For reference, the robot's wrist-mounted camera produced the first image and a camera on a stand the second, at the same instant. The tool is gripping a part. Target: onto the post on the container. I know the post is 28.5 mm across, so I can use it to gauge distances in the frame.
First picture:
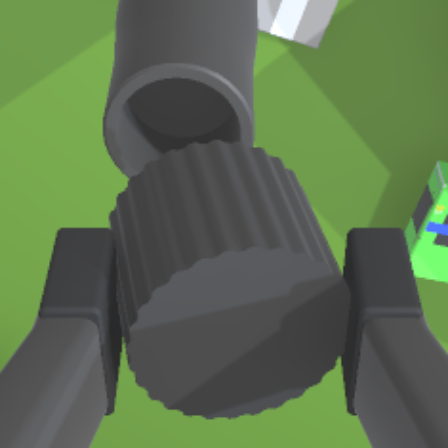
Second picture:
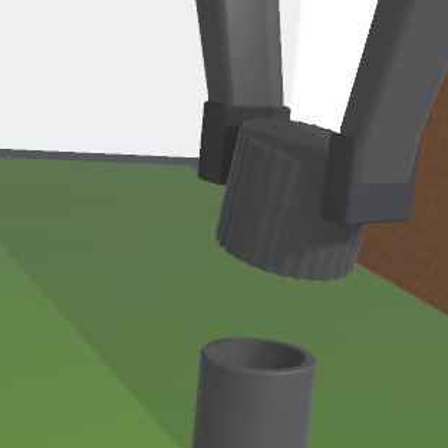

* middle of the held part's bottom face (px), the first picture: [208, 229]
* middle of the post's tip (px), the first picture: [178, 135]
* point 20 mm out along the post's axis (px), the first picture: [173, 197]
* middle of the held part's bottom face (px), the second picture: [285, 249]
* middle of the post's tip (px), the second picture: [258, 353]
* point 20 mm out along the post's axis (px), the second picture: [266, 275]
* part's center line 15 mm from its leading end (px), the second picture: [300, 191]
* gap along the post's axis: 28 mm
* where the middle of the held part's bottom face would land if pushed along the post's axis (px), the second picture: [273, 361]
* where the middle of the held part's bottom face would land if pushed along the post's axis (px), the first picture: [211, 138]
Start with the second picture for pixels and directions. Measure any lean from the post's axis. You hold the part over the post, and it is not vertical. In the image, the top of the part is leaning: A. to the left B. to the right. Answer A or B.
B
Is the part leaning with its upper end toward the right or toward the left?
Its upper end is leaning toward the right.
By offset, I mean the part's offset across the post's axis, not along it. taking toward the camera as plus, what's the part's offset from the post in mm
+5 mm
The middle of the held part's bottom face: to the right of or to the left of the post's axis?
right
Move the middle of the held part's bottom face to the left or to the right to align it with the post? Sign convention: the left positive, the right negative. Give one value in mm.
4
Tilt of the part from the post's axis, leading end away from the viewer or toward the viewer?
away
